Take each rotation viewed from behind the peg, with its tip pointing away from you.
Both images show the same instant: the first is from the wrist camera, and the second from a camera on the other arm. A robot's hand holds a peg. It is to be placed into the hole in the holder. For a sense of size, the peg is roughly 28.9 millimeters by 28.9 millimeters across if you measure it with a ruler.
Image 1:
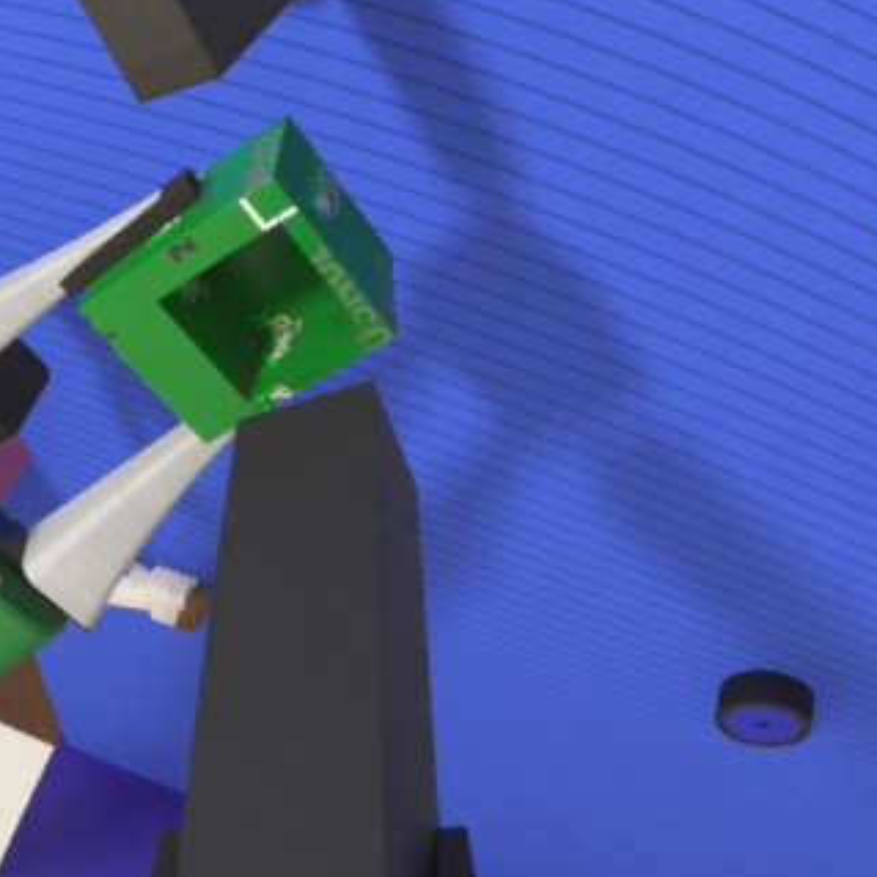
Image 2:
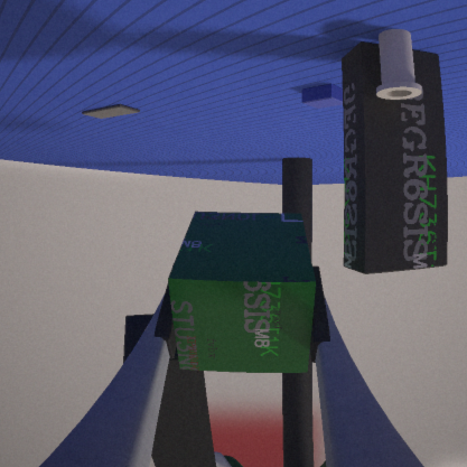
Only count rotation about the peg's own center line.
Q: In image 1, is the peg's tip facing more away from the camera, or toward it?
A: away
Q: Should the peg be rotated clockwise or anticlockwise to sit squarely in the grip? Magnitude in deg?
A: 20 deg clockwise
